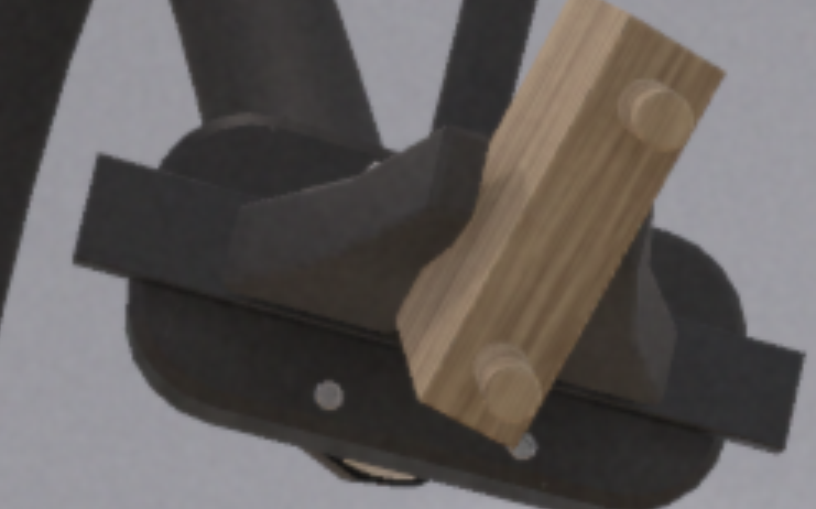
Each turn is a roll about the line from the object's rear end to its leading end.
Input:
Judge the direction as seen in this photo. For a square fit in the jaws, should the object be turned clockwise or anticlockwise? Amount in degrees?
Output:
13.3 degrees anticlockwise
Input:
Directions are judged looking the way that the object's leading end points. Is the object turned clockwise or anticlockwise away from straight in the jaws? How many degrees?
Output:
13.3 degrees anticlockwise
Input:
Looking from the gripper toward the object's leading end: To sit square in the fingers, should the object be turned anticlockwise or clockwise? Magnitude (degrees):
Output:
13.3 degrees clockwise
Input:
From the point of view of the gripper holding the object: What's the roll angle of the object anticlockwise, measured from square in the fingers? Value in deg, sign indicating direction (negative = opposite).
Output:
13.3
